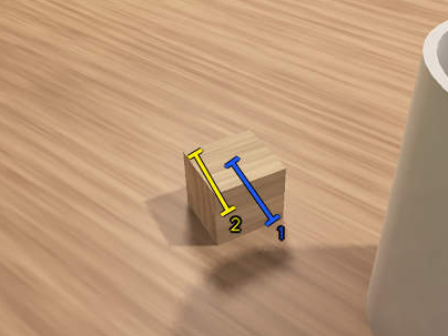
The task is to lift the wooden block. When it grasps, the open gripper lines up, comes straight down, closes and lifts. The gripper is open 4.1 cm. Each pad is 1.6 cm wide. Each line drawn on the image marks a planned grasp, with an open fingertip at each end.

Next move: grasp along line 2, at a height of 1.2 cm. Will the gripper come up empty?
Yes
